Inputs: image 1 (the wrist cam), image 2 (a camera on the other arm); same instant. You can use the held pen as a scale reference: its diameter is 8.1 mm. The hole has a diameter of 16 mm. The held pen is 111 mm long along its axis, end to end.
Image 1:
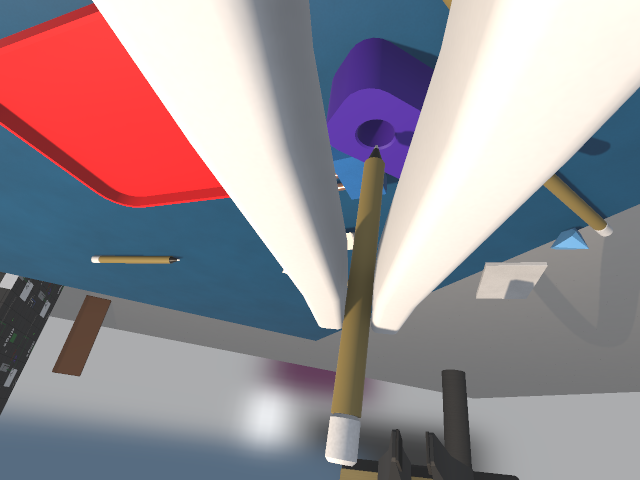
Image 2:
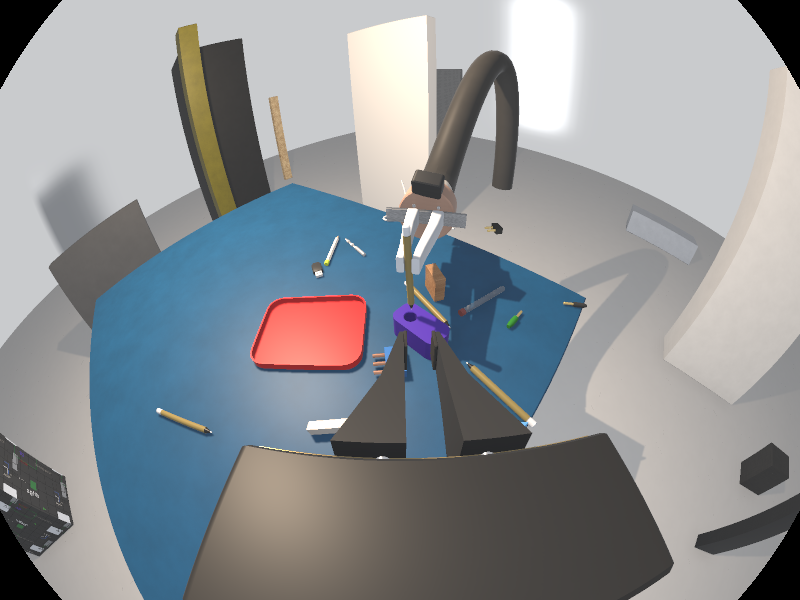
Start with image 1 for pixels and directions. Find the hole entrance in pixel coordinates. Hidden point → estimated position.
[375, 135]
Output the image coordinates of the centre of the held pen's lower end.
[376, 145]
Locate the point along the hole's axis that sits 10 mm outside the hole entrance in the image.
[374, 153]
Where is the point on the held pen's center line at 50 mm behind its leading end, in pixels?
[364, 252]
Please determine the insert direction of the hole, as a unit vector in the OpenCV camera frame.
[0.12, -0.87, 0.48]
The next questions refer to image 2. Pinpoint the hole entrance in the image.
[410, 316]
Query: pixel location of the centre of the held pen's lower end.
[411, 309]
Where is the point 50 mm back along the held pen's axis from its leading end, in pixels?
[409, 275]
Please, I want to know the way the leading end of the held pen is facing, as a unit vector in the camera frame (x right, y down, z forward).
[0.07, 0.75, 0.65]
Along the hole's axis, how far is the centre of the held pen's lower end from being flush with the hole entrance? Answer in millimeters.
9.1 mm
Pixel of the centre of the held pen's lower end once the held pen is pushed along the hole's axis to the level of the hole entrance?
[411, 314]
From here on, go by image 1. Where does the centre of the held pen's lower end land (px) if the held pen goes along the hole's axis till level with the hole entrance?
[377, 129]
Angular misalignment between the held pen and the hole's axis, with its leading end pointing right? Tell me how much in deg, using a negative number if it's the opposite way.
+3
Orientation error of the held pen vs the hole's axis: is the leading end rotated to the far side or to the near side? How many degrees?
far side, 2°
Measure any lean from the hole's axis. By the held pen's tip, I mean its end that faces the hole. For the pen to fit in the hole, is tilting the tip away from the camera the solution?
No
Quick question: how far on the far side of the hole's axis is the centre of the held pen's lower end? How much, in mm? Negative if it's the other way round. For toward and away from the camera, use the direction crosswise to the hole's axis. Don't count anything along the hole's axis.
-3.4
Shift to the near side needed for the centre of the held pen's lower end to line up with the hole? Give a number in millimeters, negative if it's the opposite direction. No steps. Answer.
-3.4
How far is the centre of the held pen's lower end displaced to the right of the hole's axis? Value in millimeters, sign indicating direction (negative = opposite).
+0.6
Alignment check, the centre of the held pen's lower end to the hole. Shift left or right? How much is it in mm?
left, 0.6 mm
